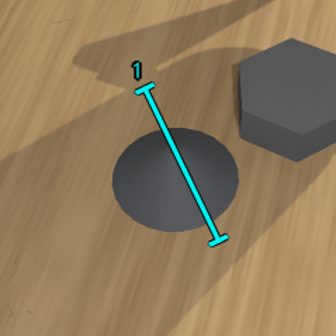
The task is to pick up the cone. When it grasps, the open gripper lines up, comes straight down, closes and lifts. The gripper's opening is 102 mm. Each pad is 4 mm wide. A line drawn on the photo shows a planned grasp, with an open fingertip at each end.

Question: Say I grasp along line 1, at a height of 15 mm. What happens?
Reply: It slips out of the fingers as they lift.
